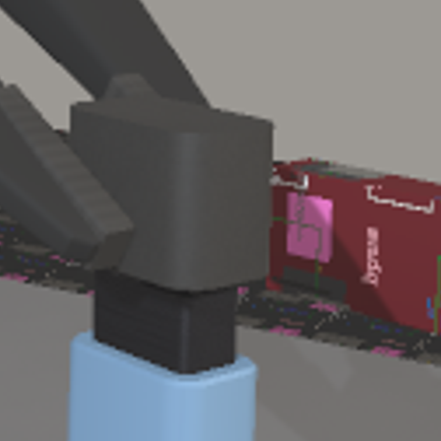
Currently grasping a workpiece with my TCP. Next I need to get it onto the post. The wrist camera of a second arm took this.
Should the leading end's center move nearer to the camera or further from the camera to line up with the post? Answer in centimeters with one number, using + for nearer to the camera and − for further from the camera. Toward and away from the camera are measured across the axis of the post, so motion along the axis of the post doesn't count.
-1.2

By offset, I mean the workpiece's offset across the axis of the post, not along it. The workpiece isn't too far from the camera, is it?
No, it isn't.

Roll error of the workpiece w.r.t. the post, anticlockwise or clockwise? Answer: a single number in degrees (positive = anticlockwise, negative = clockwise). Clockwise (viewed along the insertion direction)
0.0

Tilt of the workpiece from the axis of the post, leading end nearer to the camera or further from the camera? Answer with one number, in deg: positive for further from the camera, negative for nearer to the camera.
0.0

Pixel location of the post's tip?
[164, 278]

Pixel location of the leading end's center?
[164, 262]

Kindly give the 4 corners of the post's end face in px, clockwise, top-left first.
[89, 267], [144, 256], [242, 288], [187, 301]

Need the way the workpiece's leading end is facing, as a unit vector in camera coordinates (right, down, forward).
[-0.04, 1.00, 0.00]

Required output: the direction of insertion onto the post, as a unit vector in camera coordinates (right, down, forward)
[-0.04, 1.00, 0.00]

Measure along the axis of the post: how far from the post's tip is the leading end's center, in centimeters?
0.5 cm

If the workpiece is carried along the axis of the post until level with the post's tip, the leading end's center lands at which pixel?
[163, 302]
